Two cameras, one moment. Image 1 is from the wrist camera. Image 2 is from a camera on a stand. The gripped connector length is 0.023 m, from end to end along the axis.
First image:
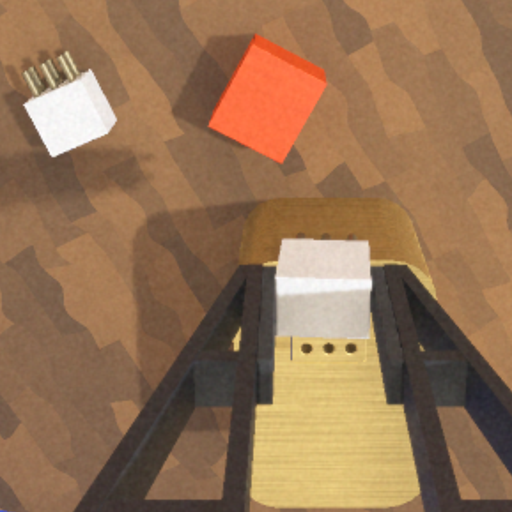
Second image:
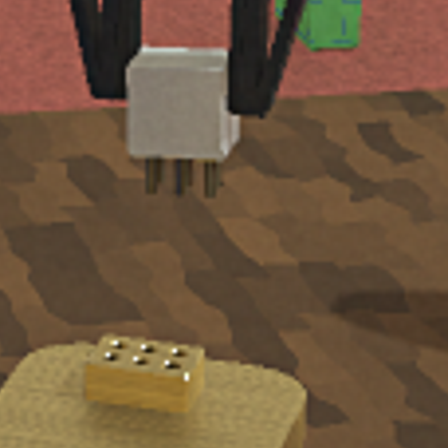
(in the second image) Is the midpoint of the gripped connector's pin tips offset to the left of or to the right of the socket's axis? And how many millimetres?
5.3 mm right
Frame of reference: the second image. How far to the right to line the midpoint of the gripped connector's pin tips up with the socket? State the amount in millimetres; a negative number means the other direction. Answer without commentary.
-5.3
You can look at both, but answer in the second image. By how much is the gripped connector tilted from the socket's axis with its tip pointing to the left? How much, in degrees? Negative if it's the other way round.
-4
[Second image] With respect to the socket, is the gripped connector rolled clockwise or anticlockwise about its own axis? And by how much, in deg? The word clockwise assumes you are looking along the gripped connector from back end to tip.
0°
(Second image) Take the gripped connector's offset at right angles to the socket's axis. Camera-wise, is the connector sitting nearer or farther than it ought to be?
farther
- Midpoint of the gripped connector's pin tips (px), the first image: x=326, y=249
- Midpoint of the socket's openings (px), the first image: x=328, y=339
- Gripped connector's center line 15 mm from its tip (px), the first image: x=324, y=286
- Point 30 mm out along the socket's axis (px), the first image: x=335, y=426
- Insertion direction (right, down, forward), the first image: [0.00, -0.22, 0.98]
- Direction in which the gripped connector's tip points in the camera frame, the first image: [0.07, -0.22, 0.97]
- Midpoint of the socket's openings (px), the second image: x=145, y=354
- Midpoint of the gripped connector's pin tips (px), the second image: x=184, y=188
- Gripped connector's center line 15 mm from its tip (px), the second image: x=182, y=103
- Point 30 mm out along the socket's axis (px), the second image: x=152, y=179
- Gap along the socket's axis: 17.4 mm
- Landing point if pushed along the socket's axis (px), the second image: x=180, y=285
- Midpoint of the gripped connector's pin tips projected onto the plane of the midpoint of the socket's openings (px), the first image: x=322, y=214
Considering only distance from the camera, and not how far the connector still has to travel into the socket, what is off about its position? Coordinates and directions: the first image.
It is too close to the camera
